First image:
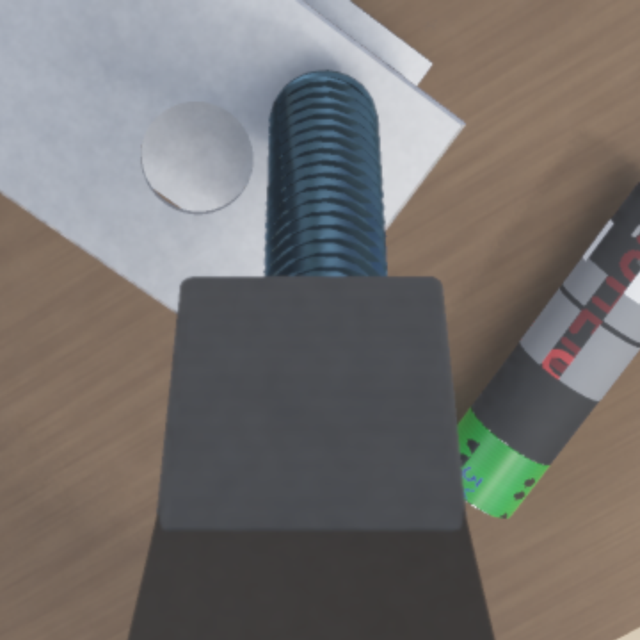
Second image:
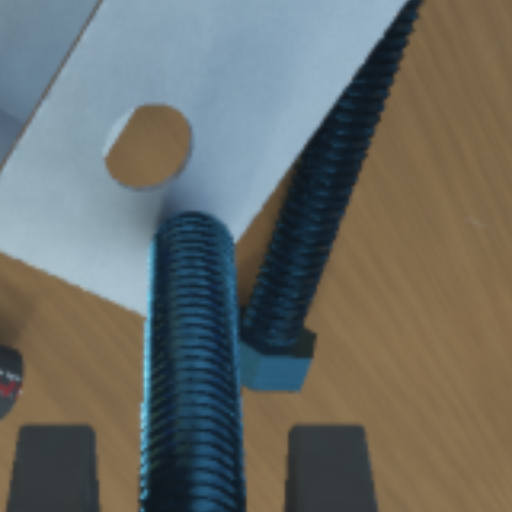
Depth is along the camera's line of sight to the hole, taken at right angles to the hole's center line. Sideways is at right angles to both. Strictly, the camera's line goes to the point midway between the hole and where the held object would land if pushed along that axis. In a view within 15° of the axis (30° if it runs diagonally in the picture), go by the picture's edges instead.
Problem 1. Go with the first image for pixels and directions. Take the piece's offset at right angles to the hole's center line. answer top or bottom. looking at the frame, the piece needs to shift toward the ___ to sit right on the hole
bottom
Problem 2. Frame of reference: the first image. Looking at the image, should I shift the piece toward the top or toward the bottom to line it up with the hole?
Shift it toward the bottom of the image.
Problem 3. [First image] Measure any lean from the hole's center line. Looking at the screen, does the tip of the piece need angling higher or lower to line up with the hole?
Lower
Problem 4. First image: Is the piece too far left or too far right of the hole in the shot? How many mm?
Right, 14 mm
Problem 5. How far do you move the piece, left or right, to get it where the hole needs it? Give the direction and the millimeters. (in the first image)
14 mm left
